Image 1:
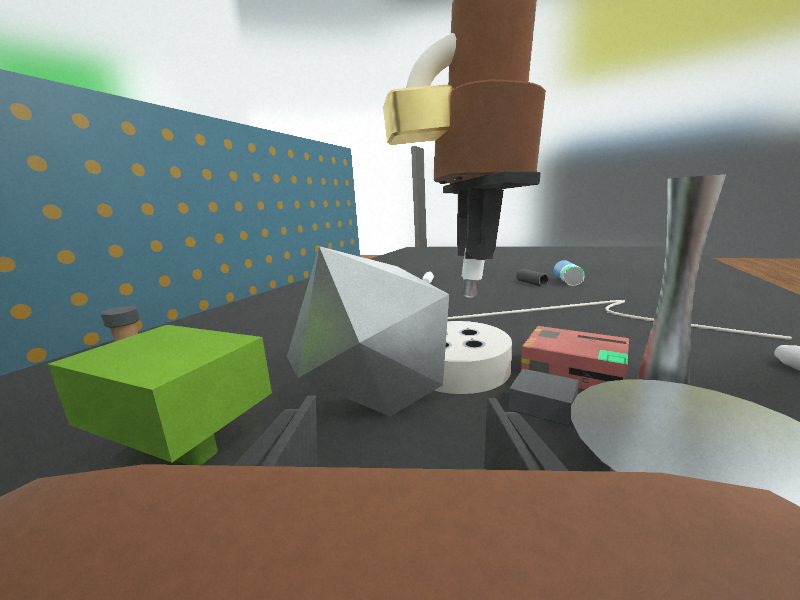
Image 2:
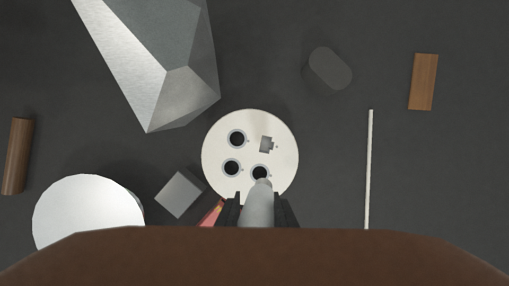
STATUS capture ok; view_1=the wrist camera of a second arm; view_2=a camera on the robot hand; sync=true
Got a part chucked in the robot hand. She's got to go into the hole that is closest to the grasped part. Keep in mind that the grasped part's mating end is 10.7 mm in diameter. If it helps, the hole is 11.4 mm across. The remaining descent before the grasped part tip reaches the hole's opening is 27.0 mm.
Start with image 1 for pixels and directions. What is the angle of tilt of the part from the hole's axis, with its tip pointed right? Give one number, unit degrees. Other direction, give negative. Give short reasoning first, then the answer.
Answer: Tip at (468, 295)
20 mm back along its center line: (472, 268)
If it were straight, that would be at (468, 267)
The difference has a component of 3.9 px right
At about 1.47 px/mm, that's 3.9 / 1.47 = 2.7 mm
Its back end leans asin(2.7 / 20) = 8° that way, so its tip points left
Final answer: -8

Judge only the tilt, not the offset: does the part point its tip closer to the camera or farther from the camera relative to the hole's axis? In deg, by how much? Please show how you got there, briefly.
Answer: If it were straight, the part would be seen about 75° from end-on
It's seen about 71° from end-on
Its back end leans 75 - 71 = 4° closer to the camera, so its tip points farther from the camera
Final answer: Farther, 4 deg

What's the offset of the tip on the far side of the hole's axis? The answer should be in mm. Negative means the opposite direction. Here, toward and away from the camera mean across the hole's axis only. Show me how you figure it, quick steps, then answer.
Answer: Image 1: tip at (468, 295), hole at (469, 332)
Image 2: tip at (263, 185), hole at (259, 173)
Let g be the gap along the axis, d the offset away from image 1's camera, and s the offset to the right in image 1
s ≈ -0.2 mm
In image 1 it looks 26.0 mm out along the axis: 0.93 g + 0.36 d = 26.0
In image 2 it looks 2.0 mm across the axis (right is positive): 0.93 d - 0.38 s = 2.0
Solving: g = 27.2 mm, d = 2.1 mm
Final answer: +2.1

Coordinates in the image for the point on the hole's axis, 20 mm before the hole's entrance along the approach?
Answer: (469, 306)

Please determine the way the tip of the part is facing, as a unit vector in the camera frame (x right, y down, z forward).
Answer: [-0.06, 0.93, 0.36]

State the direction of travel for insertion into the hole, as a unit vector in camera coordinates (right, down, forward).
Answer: [0.05, 0.96, 0.26]

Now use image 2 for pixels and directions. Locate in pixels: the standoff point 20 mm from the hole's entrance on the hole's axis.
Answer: (260, 181)

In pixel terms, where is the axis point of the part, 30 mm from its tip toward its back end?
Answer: (257, 214)

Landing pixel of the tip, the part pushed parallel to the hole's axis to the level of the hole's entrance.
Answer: (262, 174)

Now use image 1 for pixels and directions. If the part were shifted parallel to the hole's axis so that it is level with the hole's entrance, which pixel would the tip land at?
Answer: (469, 331)
